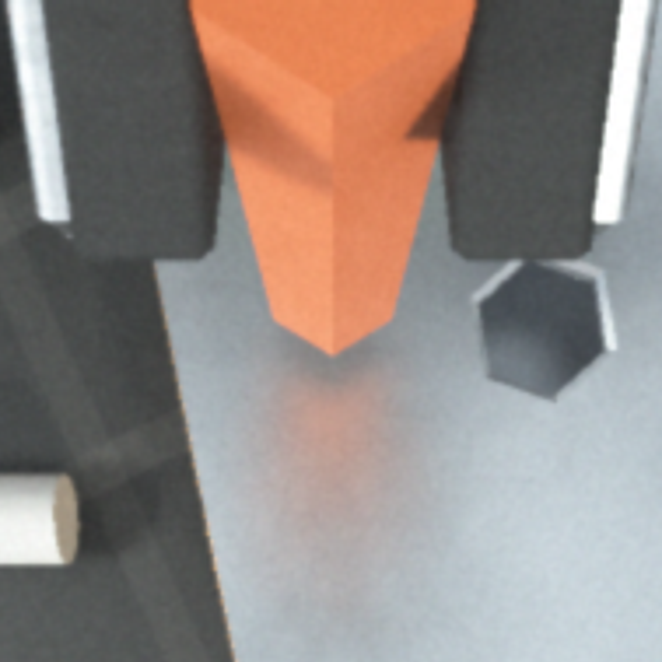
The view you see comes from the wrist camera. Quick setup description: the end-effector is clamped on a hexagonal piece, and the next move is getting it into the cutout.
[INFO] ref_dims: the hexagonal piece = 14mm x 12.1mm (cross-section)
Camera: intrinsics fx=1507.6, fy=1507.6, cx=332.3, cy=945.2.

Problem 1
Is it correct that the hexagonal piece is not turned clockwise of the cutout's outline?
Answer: No
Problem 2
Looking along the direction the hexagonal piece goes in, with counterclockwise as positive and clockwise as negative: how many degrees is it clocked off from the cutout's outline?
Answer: -11°
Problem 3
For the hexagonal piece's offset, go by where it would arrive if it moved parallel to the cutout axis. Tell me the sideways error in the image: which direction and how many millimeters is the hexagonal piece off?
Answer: Left, 23.2 mm
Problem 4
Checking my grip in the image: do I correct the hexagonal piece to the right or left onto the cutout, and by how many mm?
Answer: Right, 23.2 mm
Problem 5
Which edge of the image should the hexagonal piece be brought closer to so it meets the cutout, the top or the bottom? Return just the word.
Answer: bottom
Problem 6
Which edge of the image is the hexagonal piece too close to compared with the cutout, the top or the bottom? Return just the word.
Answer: top
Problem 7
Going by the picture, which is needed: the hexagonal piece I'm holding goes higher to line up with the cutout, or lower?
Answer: lower
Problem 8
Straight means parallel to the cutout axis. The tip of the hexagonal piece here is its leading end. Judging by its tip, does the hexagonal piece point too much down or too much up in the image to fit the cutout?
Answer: up
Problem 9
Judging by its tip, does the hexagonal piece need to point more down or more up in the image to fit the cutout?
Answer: down
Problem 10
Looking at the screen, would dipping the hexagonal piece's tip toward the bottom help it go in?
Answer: Yes
